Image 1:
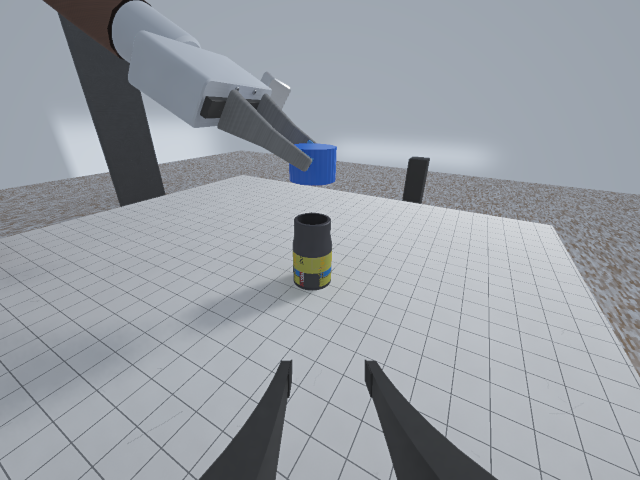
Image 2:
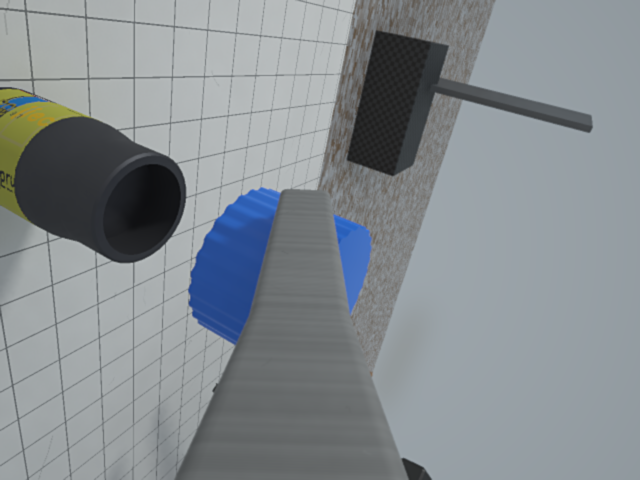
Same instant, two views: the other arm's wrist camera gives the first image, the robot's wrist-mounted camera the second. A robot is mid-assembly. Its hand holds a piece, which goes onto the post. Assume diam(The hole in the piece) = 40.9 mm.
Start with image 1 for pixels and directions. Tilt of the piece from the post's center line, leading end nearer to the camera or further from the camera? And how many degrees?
0 deg
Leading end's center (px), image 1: (312, 179)
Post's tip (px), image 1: (312, 218)
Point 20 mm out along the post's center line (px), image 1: (312, 200)
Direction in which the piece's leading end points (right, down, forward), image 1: [-0.02, 0.90, 0.44]
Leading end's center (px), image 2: (242, 259)
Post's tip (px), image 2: (145, 210)
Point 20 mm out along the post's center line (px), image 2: (189, 232)
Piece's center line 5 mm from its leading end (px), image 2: (256, 265)
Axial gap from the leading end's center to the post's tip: 41.8 mm
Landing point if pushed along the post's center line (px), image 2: (145, 211)
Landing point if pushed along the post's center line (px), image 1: (312, 218)
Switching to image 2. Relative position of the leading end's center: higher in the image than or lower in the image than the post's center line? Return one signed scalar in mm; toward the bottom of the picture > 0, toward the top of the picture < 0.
0.2
